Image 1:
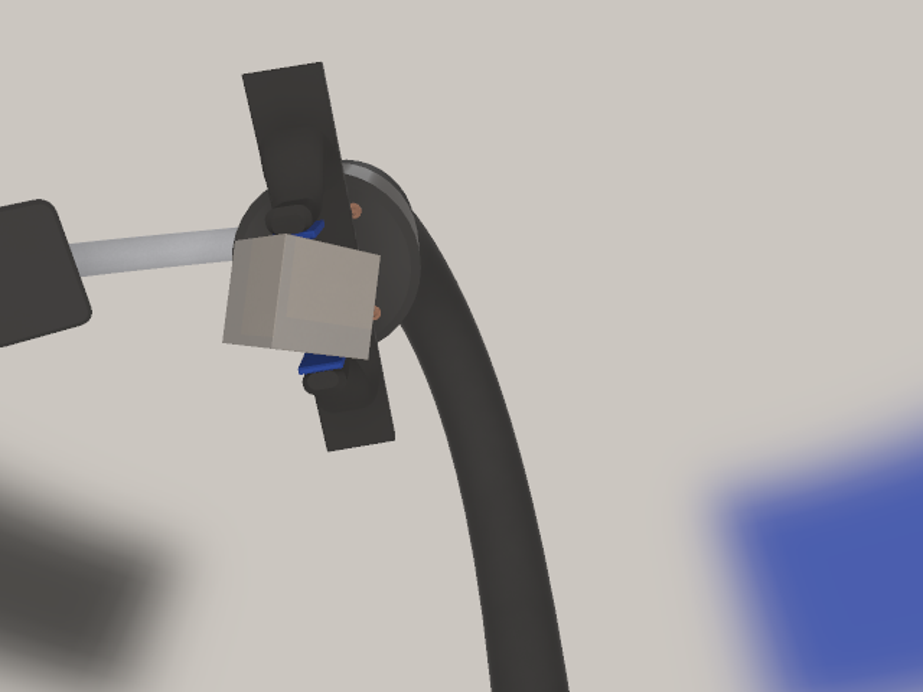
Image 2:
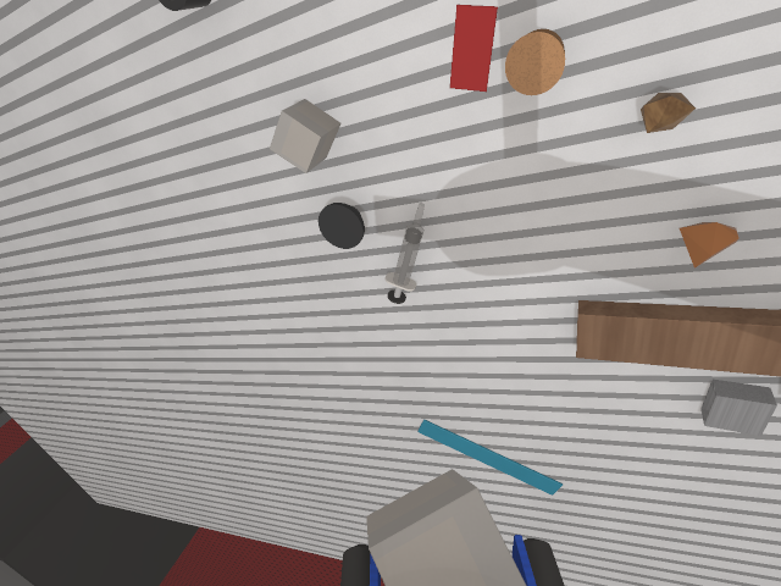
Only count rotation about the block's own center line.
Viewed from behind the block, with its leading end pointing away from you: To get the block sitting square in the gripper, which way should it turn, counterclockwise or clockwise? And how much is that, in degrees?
Clockwise, 24°

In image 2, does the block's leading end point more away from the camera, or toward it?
Away

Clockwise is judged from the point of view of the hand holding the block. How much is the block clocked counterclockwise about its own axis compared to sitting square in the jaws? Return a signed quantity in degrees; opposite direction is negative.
24

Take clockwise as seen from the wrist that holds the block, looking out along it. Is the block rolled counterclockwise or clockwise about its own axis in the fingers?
Counterclockwise

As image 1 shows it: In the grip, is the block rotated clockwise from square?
Yes
